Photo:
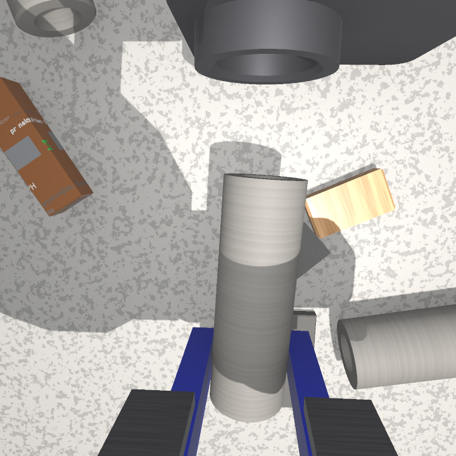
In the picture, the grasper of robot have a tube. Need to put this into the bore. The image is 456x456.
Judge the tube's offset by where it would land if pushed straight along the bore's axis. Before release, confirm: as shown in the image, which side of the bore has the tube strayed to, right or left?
Right
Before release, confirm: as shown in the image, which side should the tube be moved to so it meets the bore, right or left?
Left
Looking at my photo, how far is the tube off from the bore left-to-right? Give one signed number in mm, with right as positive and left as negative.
+1.4 mm
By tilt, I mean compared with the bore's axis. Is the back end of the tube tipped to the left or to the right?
left
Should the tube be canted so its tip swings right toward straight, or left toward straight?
Left
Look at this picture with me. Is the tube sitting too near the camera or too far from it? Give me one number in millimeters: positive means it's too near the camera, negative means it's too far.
-7.8 mm
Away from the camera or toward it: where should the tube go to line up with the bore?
Toward it
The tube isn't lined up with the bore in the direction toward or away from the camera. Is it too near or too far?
Too far
